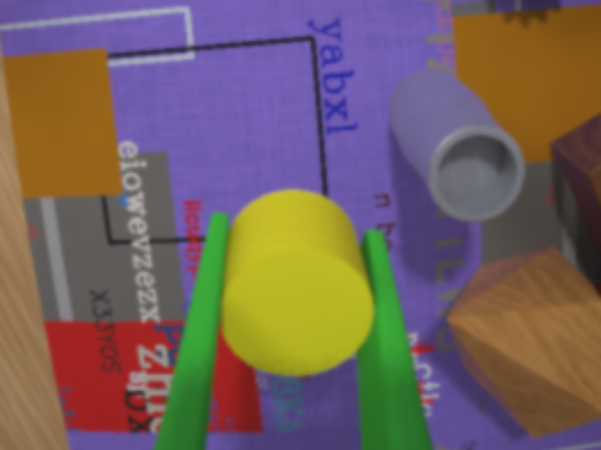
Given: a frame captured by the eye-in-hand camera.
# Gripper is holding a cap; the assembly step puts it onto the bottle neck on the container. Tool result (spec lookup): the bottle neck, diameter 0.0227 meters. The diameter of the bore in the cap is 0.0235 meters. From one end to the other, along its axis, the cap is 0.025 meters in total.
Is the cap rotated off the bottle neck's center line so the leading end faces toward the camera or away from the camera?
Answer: toward
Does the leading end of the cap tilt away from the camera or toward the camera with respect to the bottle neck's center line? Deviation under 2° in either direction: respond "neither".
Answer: toward
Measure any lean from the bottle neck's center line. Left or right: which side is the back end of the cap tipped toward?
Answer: Right
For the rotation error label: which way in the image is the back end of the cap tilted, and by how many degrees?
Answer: Right, 2°
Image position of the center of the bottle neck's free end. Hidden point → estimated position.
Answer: (477, 175)
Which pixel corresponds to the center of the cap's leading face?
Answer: (291, 249)
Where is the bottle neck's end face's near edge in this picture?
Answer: (465, 130)
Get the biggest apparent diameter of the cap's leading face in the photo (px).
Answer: 132
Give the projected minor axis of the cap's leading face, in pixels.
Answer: 114
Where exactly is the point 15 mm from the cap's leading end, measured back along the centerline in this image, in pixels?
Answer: (294, 287)
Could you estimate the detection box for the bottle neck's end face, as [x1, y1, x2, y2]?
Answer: [430, 128, 523, 220]
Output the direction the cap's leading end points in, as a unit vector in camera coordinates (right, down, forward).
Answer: [0.05, -0.23, 0.97]
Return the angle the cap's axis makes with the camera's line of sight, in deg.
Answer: 29
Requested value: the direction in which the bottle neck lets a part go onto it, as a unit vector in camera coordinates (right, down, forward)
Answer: [0.13, -0.11, 0.99]
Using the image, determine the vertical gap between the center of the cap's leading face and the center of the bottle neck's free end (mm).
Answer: 20.9
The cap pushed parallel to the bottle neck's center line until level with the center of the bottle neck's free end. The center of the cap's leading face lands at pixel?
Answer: (294, 215)
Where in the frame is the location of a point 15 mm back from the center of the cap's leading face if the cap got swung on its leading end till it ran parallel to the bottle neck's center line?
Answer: (288, 278)
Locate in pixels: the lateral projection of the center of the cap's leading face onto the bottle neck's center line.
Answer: (497, 203)
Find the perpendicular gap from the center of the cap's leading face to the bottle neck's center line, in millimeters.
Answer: 42.2
